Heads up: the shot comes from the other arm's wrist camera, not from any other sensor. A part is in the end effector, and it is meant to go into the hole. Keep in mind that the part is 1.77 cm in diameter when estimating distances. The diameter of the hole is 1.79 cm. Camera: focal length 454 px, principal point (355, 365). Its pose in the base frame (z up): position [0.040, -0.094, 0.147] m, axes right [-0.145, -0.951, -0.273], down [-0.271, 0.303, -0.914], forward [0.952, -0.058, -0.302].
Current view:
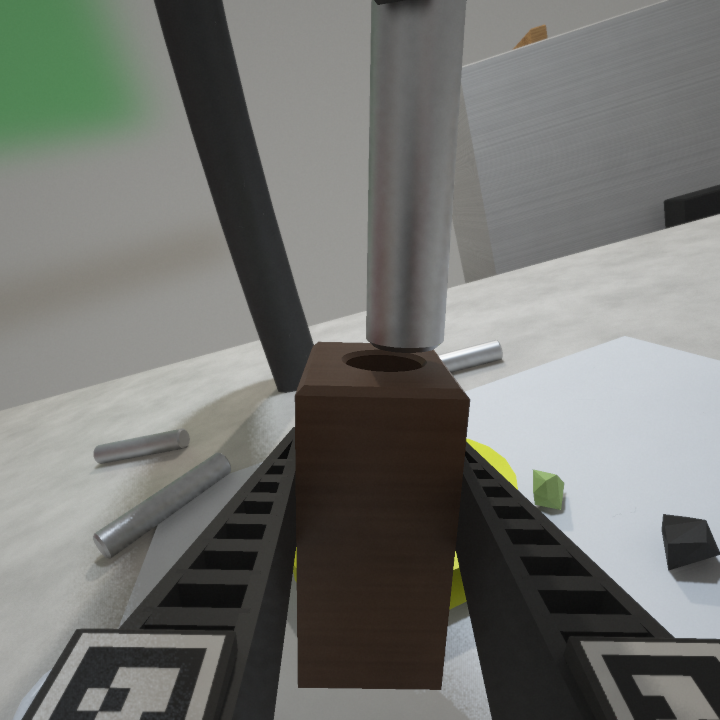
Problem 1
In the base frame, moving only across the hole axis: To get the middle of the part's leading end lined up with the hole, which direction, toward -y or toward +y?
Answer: +y
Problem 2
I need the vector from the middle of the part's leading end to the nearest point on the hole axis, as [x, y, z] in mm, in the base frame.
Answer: [2.2, 3.9, 1.2]
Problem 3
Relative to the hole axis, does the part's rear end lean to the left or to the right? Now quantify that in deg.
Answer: Left, 1°
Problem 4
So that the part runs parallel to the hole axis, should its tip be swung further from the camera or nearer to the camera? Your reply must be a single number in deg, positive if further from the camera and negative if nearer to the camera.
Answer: -1
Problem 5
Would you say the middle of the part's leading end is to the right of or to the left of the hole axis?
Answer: Right
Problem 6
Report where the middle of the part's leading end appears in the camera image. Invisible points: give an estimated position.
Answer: (404, 344)
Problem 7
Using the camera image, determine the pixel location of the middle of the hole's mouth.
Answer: (383, 359)
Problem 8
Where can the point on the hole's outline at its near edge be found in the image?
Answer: (382, 370)
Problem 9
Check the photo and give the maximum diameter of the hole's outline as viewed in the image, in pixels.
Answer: 76 px
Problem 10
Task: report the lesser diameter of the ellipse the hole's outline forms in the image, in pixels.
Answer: 19 px
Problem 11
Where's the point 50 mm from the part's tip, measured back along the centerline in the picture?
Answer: (414, 99)
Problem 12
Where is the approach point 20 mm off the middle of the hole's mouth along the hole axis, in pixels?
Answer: (387, 273)
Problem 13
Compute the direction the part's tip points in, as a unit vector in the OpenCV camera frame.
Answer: [-0.01, 0.96, 0.28]
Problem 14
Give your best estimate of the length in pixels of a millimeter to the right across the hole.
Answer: 4.3
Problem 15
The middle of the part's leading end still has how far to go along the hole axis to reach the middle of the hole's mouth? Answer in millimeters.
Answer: 4.1 mm
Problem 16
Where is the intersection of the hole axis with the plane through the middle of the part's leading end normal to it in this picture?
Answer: (384, 342)
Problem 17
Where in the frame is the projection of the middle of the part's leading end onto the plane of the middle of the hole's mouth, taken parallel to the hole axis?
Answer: (403, 362)
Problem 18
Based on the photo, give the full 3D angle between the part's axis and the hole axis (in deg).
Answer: 1°
